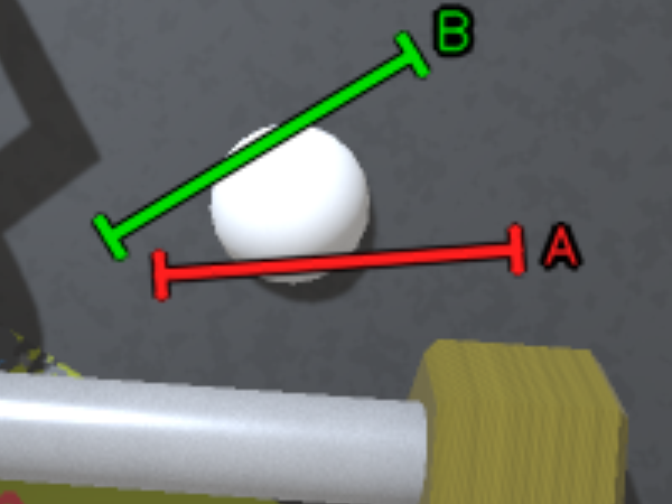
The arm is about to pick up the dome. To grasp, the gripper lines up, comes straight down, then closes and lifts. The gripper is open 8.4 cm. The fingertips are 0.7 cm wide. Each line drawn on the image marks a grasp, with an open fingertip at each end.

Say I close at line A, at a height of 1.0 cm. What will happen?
A finger catches its edge, and pushes it aside.
